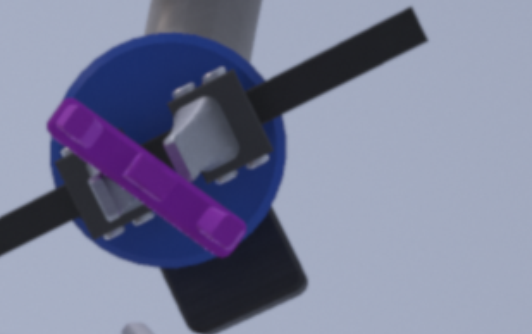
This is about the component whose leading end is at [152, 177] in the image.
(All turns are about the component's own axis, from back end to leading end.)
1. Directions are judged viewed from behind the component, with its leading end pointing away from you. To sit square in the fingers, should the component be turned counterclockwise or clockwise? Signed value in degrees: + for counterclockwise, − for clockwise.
26.9
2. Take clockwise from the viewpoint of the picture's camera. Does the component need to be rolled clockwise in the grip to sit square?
yes
